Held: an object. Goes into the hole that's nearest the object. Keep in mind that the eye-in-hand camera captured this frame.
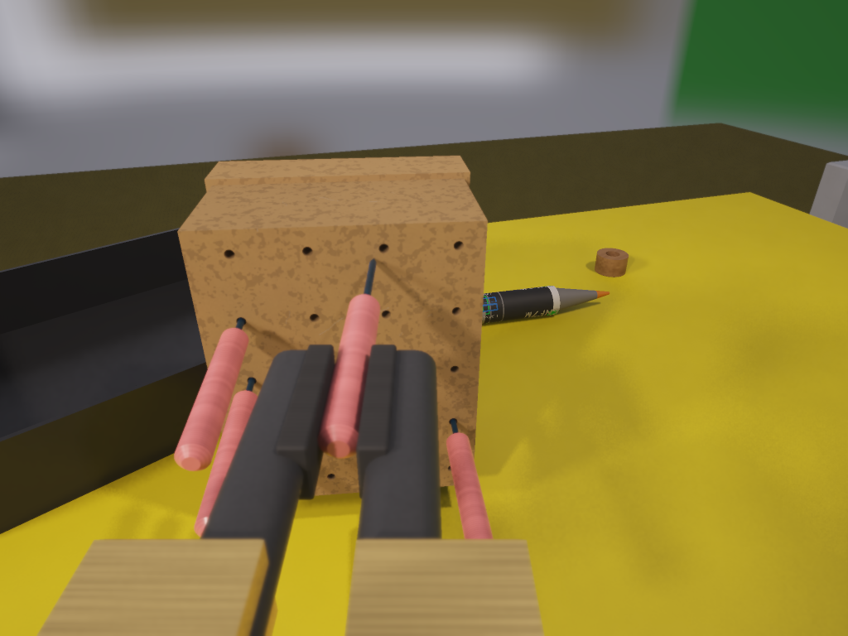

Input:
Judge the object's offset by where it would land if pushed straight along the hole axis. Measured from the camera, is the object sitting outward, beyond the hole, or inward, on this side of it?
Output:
Outward

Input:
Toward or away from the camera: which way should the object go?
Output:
Toward the camera

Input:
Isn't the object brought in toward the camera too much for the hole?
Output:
No

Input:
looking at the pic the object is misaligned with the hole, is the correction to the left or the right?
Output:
to the right

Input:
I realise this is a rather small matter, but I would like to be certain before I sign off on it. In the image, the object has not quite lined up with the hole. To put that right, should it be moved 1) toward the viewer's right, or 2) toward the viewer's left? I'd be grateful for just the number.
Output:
1

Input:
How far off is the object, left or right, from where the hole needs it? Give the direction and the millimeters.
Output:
3 mm left

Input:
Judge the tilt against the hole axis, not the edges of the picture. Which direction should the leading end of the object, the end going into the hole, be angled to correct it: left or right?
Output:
left

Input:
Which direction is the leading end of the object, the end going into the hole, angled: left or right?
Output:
right
